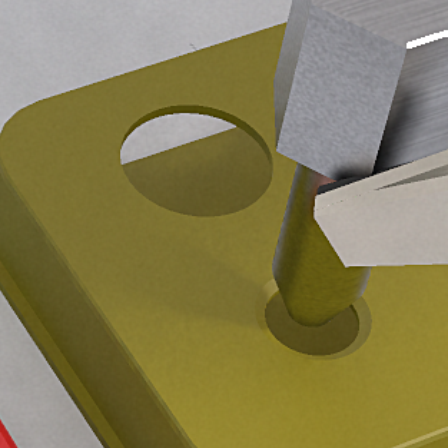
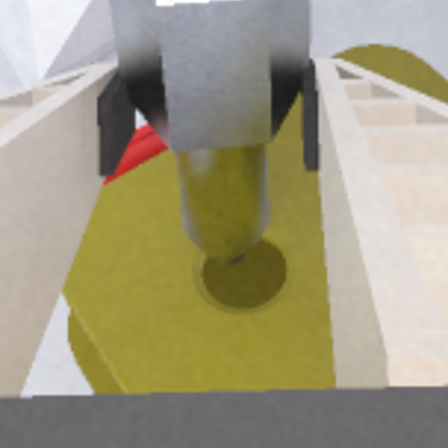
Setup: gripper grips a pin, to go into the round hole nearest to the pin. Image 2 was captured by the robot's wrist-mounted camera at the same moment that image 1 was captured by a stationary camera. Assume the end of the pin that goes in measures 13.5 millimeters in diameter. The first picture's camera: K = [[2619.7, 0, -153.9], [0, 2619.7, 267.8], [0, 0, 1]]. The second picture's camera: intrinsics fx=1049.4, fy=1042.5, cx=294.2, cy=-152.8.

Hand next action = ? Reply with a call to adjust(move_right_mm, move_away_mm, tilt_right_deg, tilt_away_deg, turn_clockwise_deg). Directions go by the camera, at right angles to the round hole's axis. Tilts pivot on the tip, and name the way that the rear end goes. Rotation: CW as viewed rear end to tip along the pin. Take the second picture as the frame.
adjust(2.4, -1.2, 0, 0, 0)

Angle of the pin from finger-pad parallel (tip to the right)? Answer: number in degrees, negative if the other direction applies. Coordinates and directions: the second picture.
-0.3
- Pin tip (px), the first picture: (309, 309)
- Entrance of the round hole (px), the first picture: (313, 314)
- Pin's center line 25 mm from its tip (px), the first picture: (342, 190)
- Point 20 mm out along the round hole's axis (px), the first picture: (338, 222)
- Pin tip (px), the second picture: (228, 247)
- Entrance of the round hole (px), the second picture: (244, 266)
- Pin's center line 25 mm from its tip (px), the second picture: (221, 144)
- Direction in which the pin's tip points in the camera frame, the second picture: [0.01, 0.82, 0.57]
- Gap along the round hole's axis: 4 mm
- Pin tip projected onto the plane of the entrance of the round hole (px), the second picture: (229, 261)
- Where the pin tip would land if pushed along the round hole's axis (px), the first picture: (305, 326)
